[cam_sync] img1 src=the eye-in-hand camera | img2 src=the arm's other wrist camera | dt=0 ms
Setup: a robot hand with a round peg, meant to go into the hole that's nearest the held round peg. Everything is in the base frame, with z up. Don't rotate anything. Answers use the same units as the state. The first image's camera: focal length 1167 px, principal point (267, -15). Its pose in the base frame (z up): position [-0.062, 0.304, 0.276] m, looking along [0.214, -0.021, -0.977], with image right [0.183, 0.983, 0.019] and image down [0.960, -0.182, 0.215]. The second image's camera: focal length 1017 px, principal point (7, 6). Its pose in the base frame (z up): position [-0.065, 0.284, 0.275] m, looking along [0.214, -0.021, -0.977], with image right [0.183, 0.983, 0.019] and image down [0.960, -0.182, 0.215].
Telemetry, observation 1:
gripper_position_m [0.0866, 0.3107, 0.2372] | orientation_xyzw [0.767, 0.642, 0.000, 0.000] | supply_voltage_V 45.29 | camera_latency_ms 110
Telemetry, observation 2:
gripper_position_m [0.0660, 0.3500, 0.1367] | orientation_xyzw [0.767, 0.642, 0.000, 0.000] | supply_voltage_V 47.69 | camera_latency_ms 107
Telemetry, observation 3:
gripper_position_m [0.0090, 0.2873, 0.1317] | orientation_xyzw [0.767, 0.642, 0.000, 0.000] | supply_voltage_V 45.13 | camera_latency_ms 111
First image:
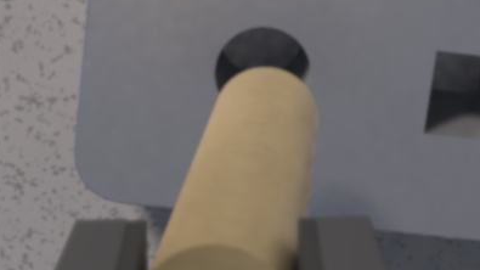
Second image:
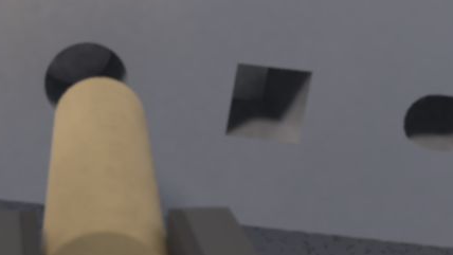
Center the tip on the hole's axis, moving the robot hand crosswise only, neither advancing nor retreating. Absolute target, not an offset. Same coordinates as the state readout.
[0.0092, 0.2871, 0.1317]
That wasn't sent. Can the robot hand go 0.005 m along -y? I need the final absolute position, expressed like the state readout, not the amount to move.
[0.0090, 0.2823, 0.1317]
